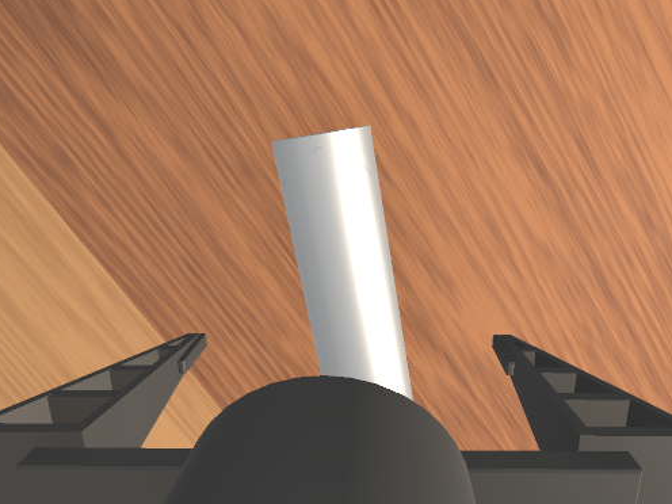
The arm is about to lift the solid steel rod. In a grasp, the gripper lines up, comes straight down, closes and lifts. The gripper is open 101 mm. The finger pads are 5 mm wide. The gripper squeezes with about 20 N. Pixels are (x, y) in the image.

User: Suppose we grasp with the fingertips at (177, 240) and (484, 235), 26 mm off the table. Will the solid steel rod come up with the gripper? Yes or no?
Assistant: No
